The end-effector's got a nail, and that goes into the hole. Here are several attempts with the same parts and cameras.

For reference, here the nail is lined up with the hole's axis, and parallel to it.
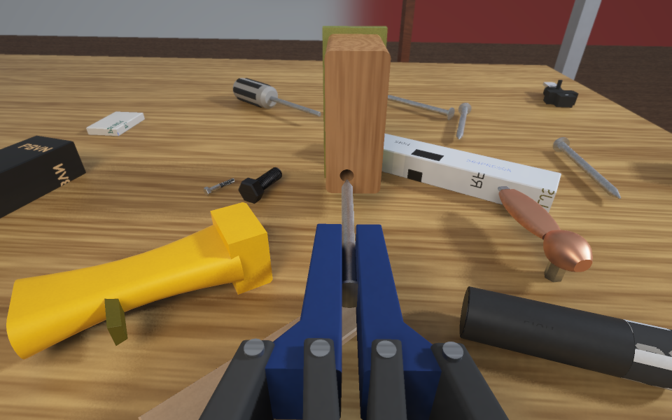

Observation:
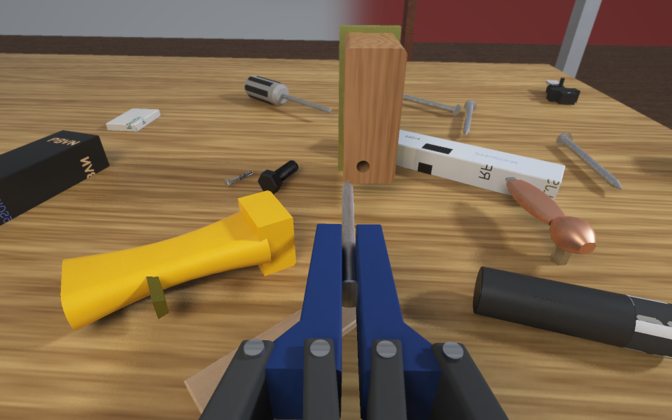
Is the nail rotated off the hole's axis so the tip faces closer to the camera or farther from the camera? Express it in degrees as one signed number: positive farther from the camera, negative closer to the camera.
0.3
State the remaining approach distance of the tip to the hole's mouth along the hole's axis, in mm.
17 mm

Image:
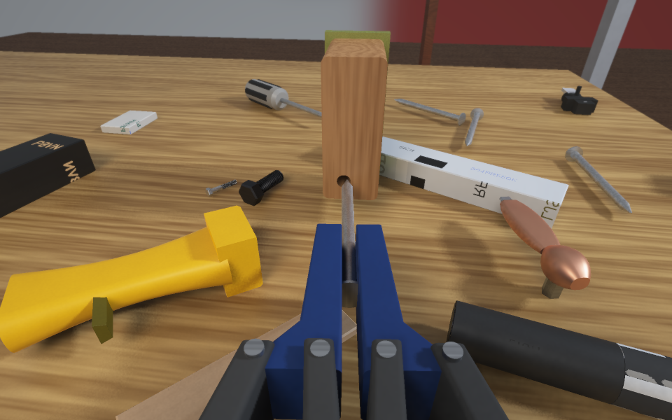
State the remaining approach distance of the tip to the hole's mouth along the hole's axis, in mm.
2 mm

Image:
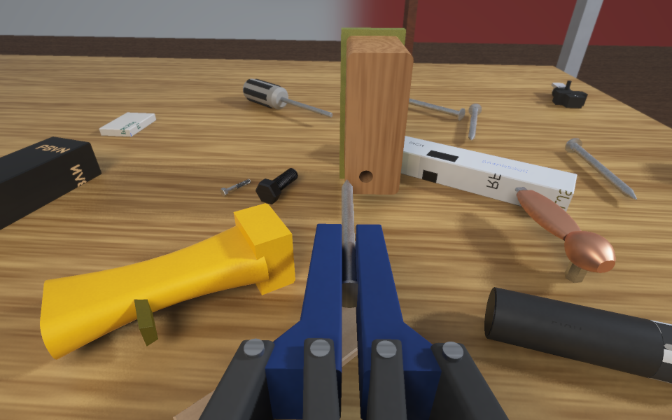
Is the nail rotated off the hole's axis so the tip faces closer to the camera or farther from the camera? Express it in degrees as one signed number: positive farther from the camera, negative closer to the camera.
0.0
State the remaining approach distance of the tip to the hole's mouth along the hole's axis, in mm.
5 mm

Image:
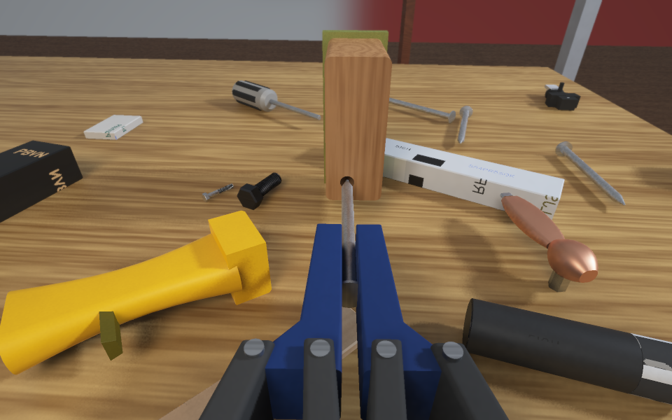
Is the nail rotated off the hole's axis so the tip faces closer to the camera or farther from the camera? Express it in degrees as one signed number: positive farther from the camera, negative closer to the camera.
0.0
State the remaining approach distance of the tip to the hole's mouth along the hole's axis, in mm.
0 mm

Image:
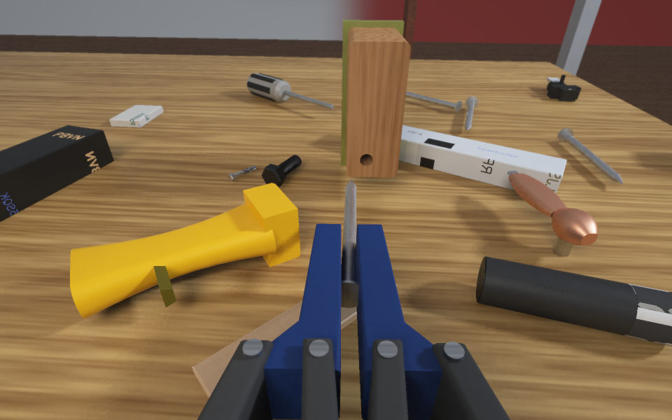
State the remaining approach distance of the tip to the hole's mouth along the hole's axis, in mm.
20 mm

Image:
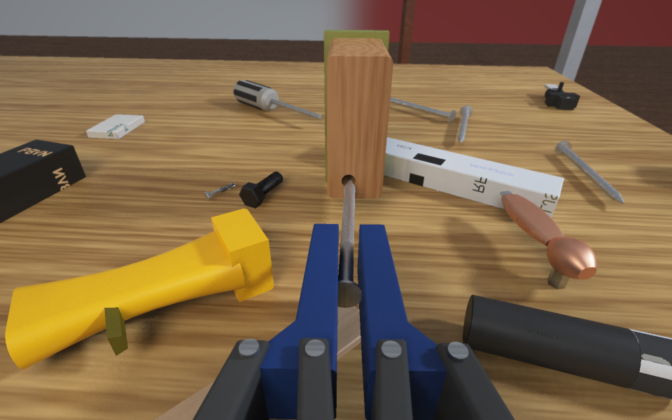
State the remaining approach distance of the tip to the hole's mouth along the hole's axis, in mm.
2 mm

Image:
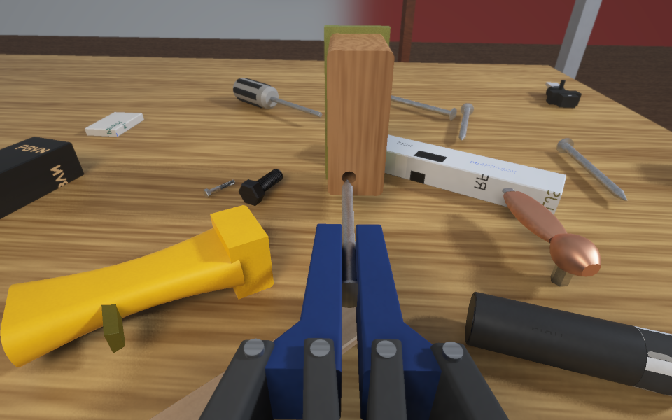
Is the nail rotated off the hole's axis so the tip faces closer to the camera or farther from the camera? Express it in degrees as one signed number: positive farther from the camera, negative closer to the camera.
0.0
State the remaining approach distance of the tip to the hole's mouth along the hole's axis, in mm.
1 mm
